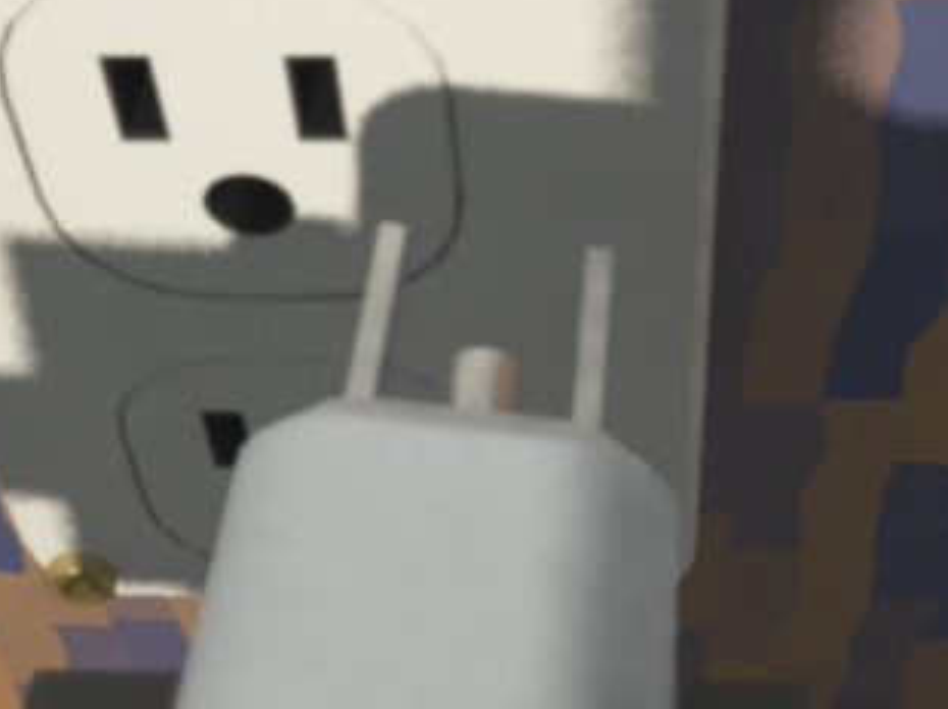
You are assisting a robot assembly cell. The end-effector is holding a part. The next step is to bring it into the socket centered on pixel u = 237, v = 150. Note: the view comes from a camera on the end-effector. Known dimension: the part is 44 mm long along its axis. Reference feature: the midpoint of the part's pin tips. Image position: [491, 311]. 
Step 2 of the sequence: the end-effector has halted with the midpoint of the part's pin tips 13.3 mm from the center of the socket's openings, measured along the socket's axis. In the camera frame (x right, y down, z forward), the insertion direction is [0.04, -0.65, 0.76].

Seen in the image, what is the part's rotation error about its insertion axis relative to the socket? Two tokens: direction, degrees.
clockwise 6

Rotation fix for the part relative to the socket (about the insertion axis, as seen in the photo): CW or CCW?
CCW

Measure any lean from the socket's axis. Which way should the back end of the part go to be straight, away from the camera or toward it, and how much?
Toward the camera, 3 degrees.

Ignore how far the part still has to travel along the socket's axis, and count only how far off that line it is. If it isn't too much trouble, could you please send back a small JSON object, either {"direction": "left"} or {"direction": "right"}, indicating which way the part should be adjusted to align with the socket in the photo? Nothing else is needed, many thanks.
{"direction": "left"}

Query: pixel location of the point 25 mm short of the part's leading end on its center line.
[438, 698]

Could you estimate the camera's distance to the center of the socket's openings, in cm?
11.8 cm

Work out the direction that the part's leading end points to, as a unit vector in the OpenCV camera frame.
[0.10, -0.68, 0.73]
